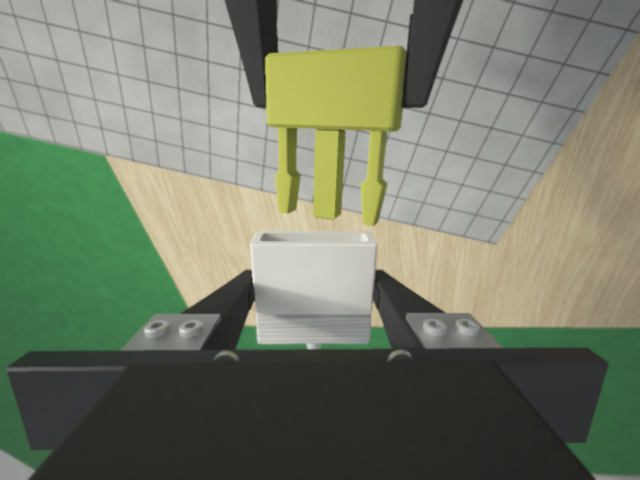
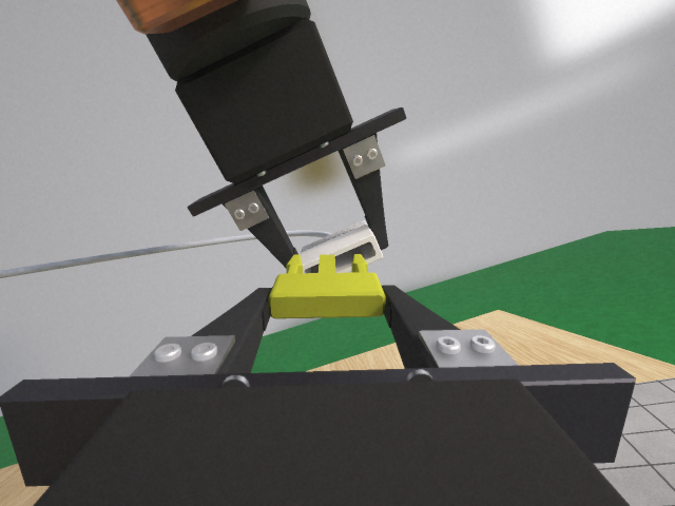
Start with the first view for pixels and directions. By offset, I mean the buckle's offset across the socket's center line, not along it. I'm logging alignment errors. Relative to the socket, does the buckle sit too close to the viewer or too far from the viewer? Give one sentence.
It sits too close to the viewer.
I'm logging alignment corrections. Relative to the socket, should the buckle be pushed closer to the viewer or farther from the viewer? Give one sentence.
It should be pushed farther from the viewer.
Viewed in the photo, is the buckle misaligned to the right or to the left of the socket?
Right
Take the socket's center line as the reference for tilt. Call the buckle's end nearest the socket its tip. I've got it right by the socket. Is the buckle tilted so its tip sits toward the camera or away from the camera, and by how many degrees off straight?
Tip toward the camera, 2°
